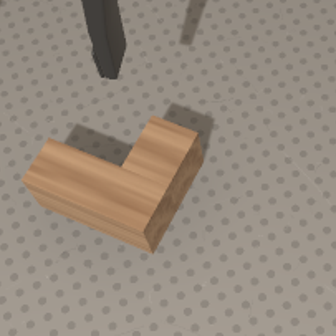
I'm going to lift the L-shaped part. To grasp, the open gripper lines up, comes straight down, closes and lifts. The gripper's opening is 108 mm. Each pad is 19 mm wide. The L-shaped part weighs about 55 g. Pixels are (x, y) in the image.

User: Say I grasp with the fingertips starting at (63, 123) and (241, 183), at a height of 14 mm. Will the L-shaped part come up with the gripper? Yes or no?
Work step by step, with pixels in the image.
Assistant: Way in: clear.
The fingers overlap it by 18 mm from their tips.
Width at the pads: 27 mm
Once gripped, the pads press on it head-on.
Weight: about 55 g
Center of mass: (122, 185), 29 mm horizontally from the middle of where it's gripped
The pads can hold that.
Answer: Yes
